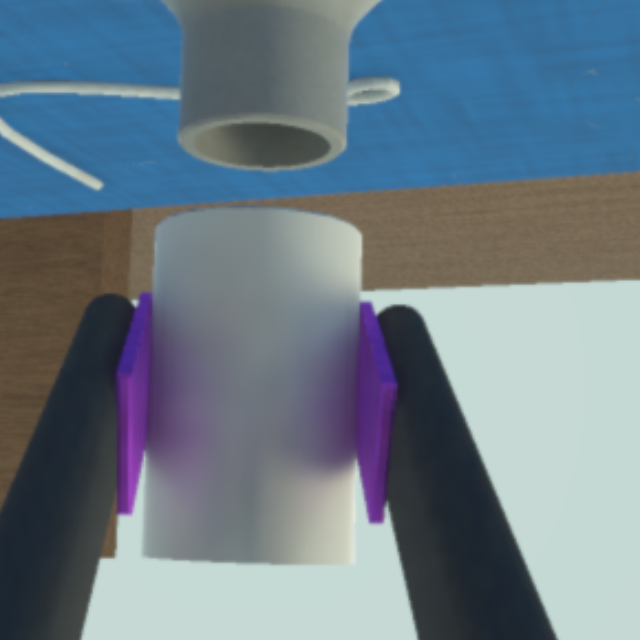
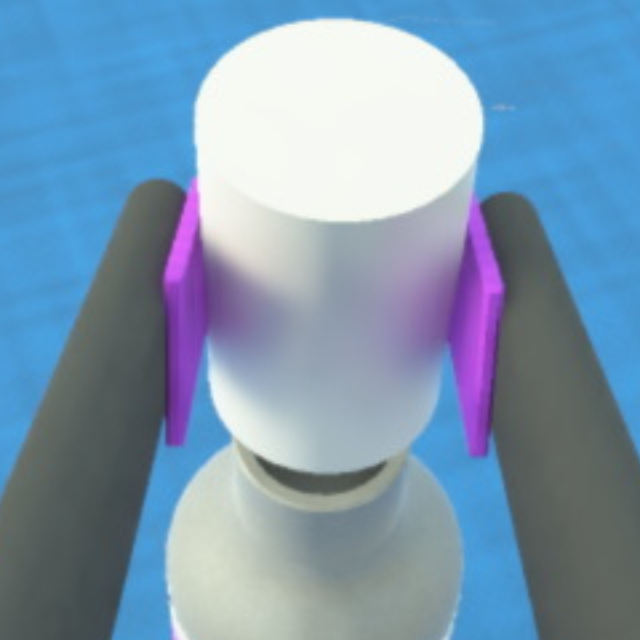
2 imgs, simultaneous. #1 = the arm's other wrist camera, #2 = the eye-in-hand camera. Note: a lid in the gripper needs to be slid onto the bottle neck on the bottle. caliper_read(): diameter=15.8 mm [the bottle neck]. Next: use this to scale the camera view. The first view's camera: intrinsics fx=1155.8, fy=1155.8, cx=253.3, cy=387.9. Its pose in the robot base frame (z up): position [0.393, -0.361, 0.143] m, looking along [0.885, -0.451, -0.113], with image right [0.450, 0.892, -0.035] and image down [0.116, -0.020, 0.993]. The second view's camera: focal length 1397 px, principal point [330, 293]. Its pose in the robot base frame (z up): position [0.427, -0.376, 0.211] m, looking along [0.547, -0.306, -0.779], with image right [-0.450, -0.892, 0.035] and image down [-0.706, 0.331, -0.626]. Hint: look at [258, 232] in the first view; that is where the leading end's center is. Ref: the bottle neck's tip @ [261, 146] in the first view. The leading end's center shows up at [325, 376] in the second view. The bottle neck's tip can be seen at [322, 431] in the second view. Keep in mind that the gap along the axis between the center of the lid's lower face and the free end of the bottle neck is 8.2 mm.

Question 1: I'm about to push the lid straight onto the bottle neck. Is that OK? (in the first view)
Yes. It's lined up and straight, so push it straight on.
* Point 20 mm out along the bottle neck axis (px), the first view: [254, 357]
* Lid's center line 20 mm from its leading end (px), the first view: [251, 447]
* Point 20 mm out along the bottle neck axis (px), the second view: [329, 287]
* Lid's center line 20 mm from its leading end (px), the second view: [333, 215]
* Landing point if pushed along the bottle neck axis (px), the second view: [322, 431]
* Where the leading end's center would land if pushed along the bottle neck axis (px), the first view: [261, 146]
